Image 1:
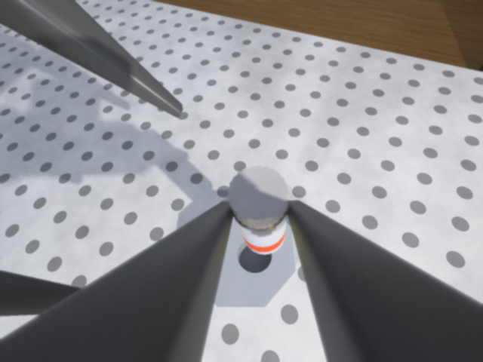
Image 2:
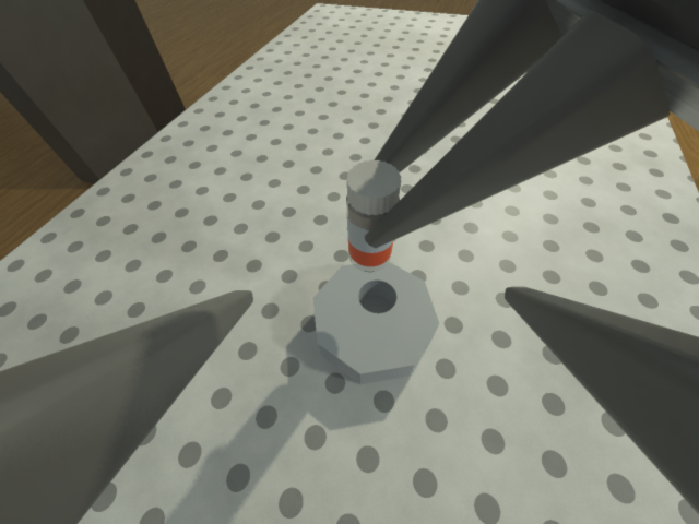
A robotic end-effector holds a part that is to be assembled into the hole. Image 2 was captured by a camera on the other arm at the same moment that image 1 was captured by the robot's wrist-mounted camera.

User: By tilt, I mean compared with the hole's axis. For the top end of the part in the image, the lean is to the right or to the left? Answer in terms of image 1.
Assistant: left

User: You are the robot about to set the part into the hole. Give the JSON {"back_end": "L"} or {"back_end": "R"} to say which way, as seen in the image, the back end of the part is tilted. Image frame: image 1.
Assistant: {"back_end": "L"}

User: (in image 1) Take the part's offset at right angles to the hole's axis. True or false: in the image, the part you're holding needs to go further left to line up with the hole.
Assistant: True

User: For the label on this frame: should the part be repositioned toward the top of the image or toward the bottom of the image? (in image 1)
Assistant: Bottom

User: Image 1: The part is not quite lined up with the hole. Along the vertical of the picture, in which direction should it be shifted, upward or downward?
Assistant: Downward
